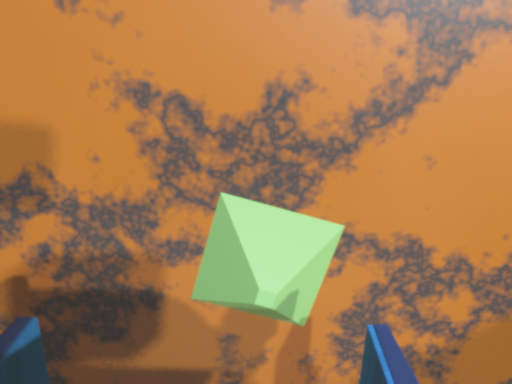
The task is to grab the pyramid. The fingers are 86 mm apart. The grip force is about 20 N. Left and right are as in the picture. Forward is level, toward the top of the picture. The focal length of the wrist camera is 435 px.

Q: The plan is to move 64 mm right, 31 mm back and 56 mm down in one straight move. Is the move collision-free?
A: No.
